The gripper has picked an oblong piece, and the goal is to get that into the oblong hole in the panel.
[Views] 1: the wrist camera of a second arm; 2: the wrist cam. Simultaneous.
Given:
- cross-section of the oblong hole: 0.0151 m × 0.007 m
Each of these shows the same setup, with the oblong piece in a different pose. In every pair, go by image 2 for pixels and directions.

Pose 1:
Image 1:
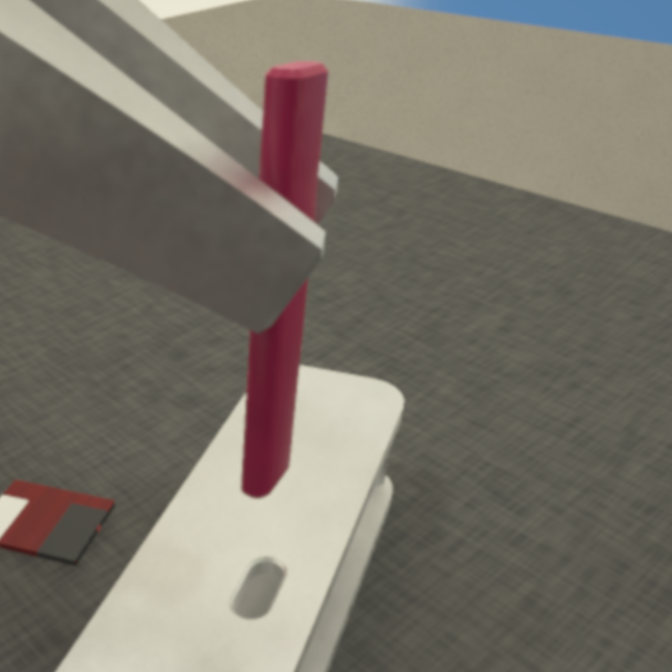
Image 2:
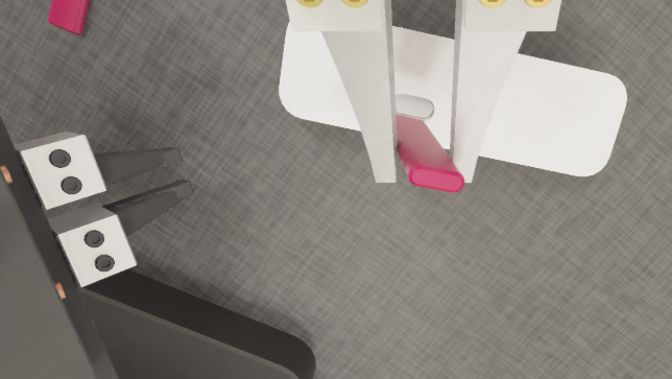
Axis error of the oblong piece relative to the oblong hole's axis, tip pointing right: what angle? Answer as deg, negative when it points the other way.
-8.3

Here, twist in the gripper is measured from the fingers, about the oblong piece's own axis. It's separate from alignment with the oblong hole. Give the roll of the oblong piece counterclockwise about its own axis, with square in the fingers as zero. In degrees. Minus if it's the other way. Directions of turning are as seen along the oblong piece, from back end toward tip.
-13.7

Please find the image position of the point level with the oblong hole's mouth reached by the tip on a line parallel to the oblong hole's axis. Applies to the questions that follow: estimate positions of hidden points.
(408, 112)

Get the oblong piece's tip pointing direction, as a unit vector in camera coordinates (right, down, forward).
[-0.14, -0.36, 0.92]

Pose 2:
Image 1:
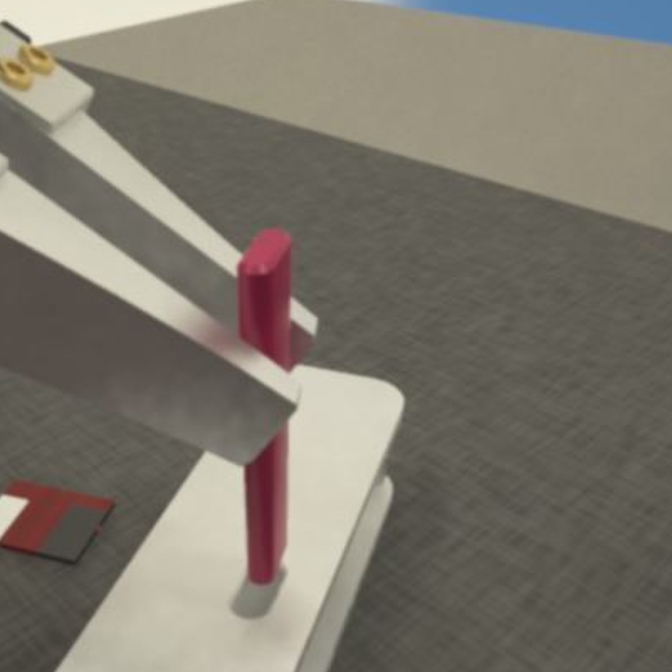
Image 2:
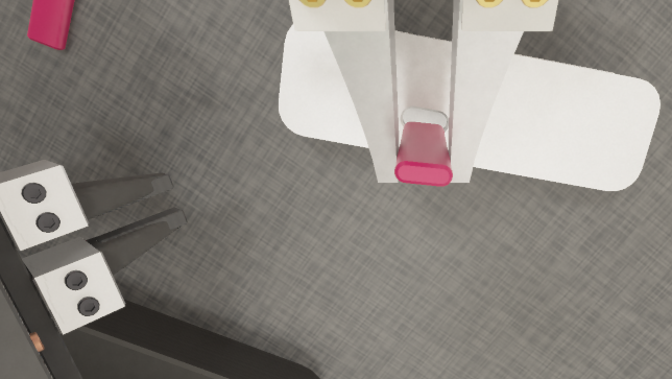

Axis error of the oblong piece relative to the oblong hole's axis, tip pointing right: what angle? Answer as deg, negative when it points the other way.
0.0

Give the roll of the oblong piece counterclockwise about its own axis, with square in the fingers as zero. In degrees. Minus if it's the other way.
-6.0

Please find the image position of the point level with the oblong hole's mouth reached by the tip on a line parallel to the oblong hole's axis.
(423, 126)

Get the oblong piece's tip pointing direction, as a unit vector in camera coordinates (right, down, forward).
[0.00, -0.32, 0.95]
